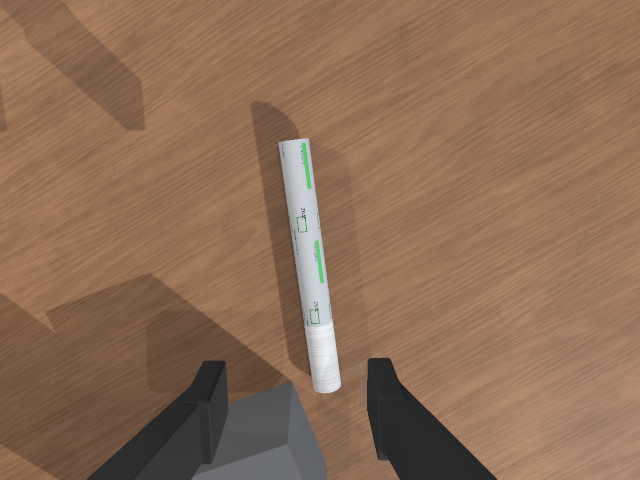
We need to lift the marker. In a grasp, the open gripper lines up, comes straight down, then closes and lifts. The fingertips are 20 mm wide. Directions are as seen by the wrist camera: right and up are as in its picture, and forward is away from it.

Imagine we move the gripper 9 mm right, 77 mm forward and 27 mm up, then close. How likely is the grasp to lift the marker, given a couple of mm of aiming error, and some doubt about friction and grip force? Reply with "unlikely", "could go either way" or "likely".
could go either way

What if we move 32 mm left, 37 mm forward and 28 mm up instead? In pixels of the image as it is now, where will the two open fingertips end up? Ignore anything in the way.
(174, 301) and (290, 300)

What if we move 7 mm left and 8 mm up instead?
(209, 366) and (349, 364)

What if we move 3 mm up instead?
(227, 380) and (367, 378)

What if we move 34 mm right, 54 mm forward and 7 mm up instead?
(316, 339) and (423, 337)
